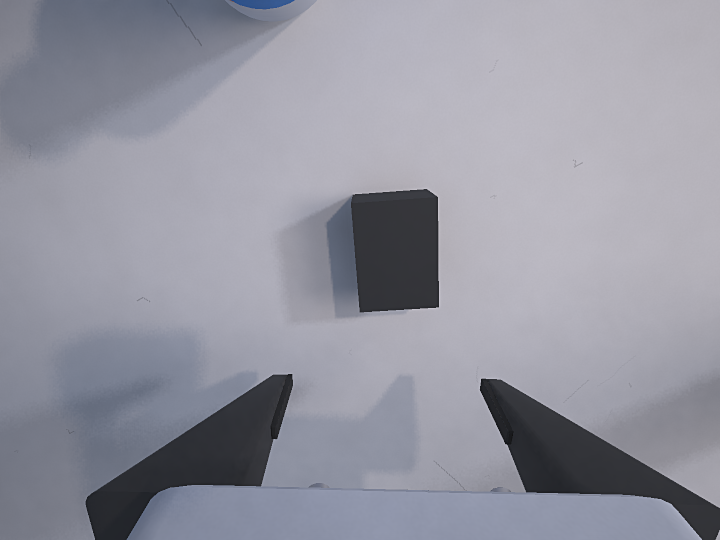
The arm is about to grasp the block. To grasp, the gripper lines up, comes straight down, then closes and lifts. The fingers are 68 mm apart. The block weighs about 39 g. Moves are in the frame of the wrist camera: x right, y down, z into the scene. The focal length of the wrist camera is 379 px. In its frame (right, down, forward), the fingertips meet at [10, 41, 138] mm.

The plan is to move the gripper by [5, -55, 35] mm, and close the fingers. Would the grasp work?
Yes.

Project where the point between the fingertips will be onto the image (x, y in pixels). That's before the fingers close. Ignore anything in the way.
[392, 238]
